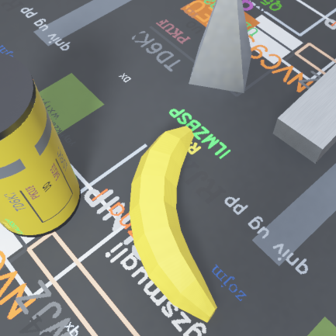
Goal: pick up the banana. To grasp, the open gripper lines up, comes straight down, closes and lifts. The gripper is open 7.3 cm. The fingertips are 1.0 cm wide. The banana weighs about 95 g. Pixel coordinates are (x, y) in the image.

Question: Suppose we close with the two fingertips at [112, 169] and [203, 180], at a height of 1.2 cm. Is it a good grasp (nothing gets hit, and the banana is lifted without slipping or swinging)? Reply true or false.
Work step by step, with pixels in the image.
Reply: Way in: clear.
The fingers overlap it by 1.8 cm from their tips.
Width at the pads: 3.4 cm
Once gripped, the pads press on it head-on.
Weight: about 95 g
Center of mass: [163, 210], 3.3 cm horizontally from the middle of where it's gripped
The pads can hold that.
Answer: true
